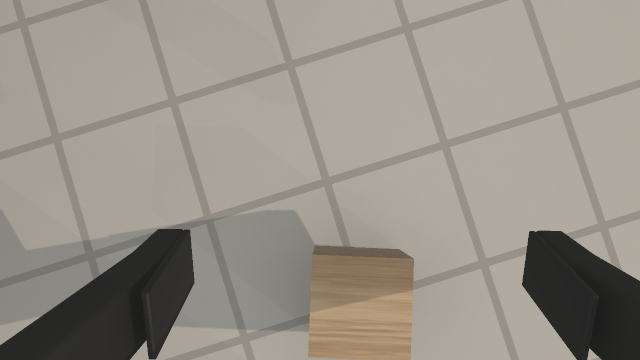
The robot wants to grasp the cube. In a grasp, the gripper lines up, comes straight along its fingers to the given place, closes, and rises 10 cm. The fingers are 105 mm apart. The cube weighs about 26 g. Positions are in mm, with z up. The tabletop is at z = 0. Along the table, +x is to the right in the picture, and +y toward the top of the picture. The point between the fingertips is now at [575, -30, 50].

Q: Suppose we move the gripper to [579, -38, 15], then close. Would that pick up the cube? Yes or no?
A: Yes
